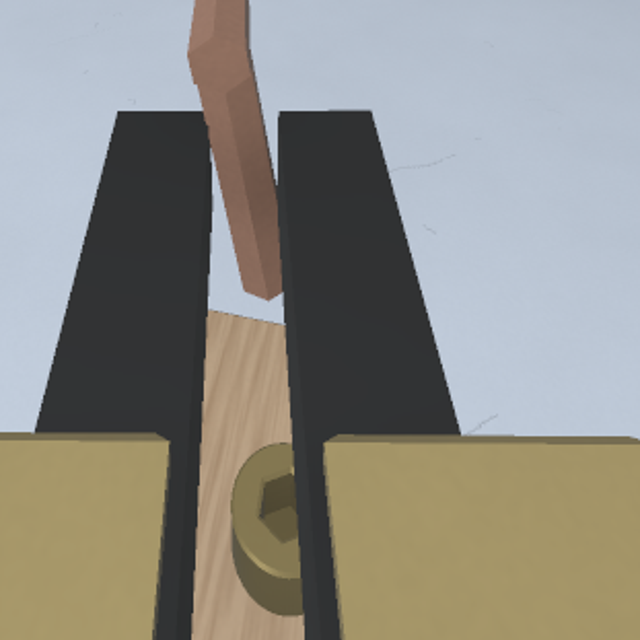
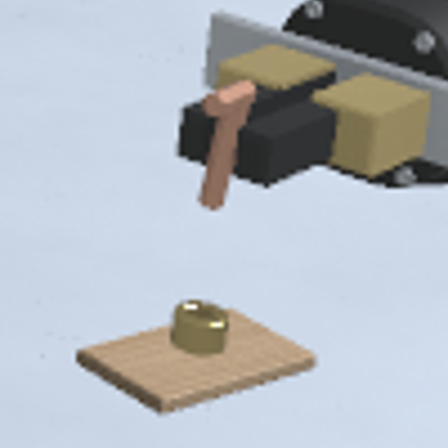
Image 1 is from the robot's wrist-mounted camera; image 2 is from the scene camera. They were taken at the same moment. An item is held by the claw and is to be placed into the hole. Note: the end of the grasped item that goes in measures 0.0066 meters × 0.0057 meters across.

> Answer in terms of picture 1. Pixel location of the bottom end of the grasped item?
(268, 278)
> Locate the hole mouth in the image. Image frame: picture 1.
(286, 503)
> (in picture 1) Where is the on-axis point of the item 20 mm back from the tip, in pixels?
(239, 140)
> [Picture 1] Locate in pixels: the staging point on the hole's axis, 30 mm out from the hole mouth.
(291, 342)
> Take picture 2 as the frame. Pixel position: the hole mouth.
(201, 311)
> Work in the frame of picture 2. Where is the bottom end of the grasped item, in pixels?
(210, 204)
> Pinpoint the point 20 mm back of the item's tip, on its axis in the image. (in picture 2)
(228, 135)
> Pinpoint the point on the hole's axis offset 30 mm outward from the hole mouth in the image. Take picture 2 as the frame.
(214, 203)
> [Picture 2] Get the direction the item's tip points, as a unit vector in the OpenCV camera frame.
[-0.18, 0.91, 0.38]
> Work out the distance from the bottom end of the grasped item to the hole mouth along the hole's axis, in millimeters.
32.2 mm
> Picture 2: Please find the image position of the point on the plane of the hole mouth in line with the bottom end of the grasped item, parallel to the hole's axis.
(195, 321)
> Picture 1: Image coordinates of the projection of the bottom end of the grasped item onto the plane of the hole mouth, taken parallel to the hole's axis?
(266, 449)
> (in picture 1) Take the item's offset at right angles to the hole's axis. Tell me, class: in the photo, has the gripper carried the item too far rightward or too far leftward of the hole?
It has carried it too far leftward.
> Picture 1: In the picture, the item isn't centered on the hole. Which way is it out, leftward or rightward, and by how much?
Leftward, 2.8 mm
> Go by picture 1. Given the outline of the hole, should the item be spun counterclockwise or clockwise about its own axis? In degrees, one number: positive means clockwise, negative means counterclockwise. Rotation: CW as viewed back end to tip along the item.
+12
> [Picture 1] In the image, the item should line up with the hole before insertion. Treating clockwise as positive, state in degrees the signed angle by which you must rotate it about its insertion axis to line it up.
+12°
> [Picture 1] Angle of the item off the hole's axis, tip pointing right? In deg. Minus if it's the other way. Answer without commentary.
+9
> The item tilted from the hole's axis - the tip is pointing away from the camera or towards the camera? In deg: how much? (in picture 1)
towards, 1 deg
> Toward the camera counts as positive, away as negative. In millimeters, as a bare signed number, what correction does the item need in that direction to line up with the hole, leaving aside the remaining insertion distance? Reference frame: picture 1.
5.9
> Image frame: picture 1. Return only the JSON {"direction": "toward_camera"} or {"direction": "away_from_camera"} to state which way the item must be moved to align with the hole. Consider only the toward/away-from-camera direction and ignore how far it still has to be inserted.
{"direction": "toward_camera"}
